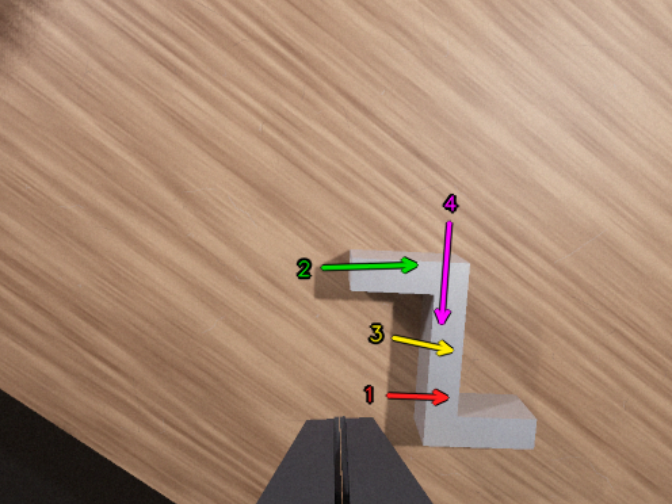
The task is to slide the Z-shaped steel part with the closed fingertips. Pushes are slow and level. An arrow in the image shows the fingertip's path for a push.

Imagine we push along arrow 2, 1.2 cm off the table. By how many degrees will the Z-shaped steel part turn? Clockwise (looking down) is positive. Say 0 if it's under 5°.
25
